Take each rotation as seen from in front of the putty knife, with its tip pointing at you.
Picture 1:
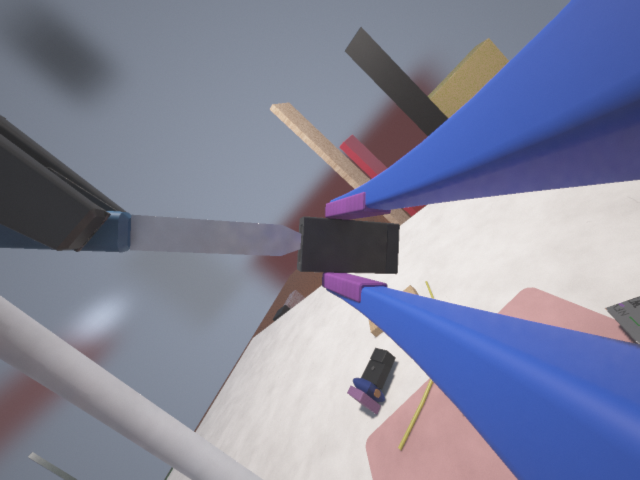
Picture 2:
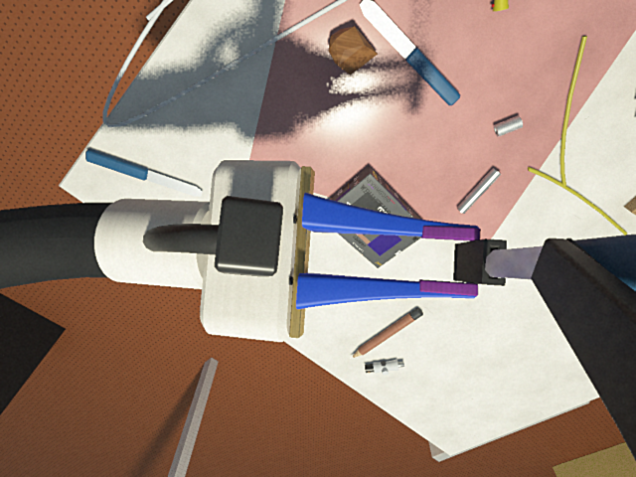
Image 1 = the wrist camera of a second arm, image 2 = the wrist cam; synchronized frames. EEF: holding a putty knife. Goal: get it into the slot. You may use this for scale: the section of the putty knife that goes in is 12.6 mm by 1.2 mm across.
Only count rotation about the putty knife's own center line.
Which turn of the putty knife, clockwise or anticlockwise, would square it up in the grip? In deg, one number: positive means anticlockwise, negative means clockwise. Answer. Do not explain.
-4
